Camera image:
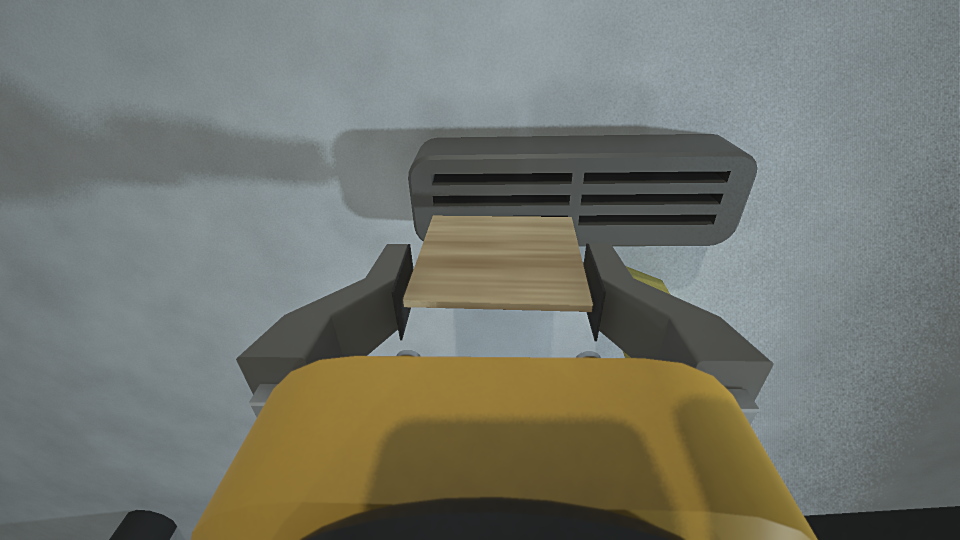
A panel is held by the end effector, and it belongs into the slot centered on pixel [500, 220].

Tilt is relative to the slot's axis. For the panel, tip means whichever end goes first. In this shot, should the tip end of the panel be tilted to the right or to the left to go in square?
It should be tilted to the left.
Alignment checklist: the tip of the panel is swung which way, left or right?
right
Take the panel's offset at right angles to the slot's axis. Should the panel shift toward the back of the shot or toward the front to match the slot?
Toward the back
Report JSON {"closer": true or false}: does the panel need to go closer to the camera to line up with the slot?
{"closer": false}
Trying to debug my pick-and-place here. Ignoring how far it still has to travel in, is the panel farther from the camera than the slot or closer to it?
Closer
